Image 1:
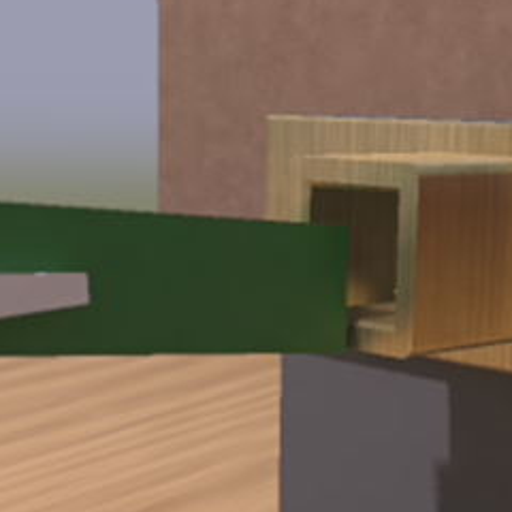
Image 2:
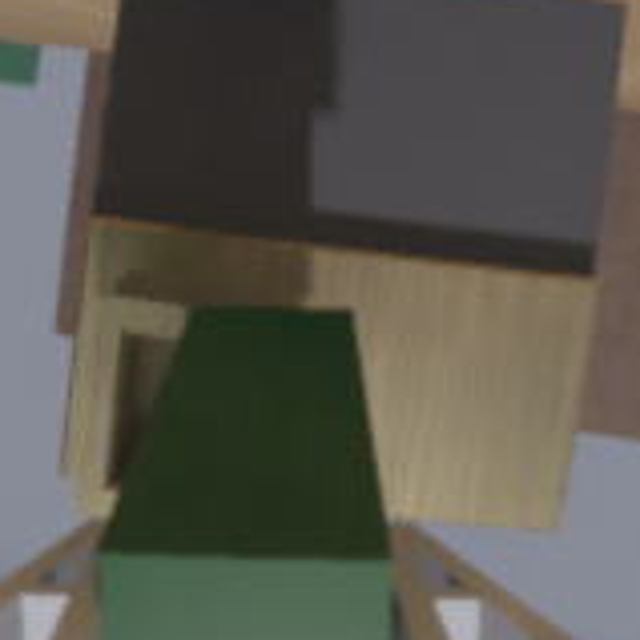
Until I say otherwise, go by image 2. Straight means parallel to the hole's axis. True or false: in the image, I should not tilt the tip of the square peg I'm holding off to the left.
False

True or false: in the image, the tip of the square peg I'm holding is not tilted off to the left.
True

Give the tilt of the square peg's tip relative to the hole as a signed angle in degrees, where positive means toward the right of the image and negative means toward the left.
+2°

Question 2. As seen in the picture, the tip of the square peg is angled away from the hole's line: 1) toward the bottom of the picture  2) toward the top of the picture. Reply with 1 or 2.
2

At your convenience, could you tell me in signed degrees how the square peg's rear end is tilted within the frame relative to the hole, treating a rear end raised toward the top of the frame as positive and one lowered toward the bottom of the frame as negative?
-5°

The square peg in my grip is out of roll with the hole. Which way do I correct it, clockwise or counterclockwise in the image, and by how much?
Clockwise, by 7°.

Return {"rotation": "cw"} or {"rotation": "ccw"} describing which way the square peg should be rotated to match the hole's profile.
{"rotation": "cw"}

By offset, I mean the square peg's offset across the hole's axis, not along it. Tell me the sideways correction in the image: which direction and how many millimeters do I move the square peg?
Left, 11.1 mm

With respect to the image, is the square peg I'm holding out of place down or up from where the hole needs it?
up

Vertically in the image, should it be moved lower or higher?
Lower
